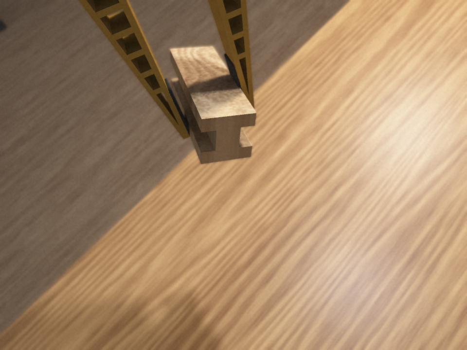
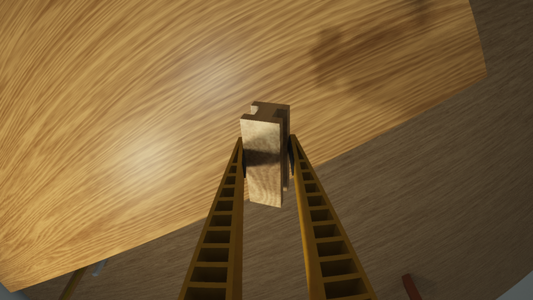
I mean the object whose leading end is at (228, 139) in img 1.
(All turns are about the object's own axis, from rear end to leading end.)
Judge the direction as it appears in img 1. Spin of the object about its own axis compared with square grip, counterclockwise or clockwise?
Clockwise
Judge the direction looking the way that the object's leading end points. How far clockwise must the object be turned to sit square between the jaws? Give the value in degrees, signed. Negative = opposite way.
20
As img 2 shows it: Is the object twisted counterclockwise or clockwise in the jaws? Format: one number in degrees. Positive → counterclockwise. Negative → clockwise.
-20
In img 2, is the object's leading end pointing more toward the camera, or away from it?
Toward
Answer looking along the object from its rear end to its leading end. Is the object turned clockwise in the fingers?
No
